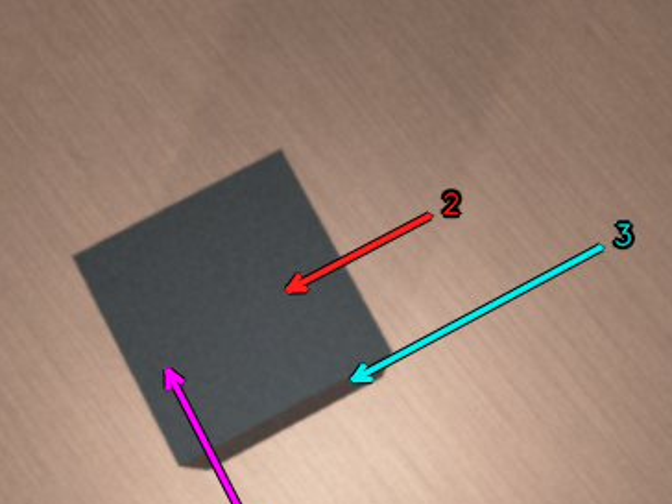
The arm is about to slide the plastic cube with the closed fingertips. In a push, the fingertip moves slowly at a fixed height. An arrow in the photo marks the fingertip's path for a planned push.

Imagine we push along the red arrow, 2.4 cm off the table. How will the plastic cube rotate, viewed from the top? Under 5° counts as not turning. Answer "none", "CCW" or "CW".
none
